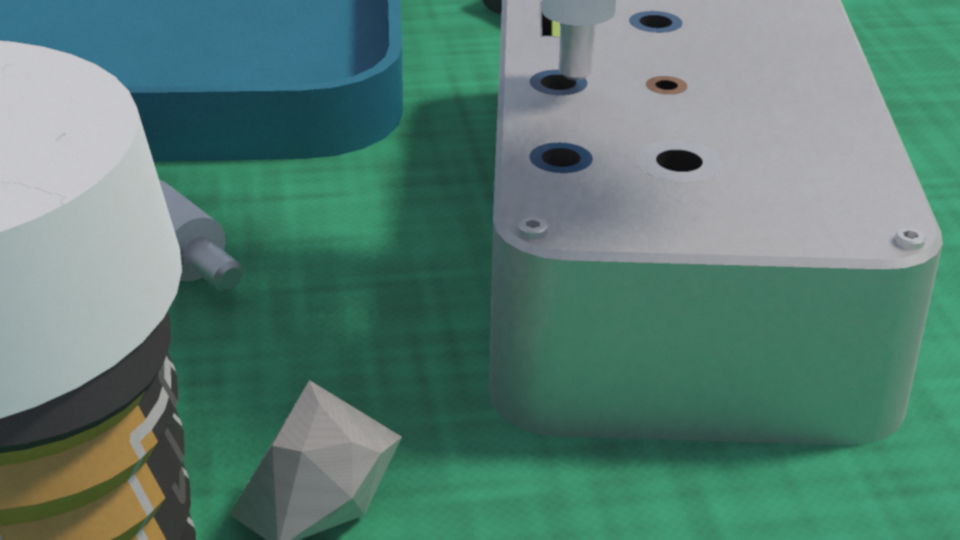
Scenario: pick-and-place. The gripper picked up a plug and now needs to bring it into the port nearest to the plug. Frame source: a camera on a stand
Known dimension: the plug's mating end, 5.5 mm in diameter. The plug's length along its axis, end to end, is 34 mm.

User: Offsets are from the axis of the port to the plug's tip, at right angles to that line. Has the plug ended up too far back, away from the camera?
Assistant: No
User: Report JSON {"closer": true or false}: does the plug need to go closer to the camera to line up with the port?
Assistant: {"closer": false}
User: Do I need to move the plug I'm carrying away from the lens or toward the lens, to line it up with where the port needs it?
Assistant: I need to move it away from the lens.
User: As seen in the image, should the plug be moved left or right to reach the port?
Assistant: Left
